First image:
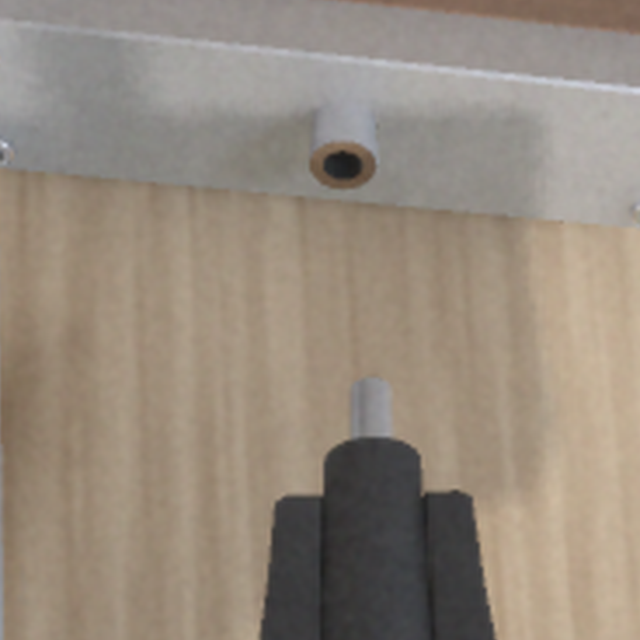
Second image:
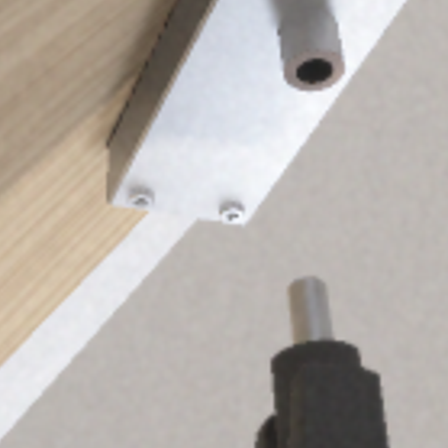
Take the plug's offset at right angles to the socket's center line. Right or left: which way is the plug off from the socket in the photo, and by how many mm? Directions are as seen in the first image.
Right, 4.2 mm
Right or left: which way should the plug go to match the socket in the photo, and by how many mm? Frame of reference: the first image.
Left, 4.2 mm
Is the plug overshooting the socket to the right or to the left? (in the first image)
right
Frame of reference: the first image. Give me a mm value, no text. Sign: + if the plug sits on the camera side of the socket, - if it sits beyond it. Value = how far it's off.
-4.4
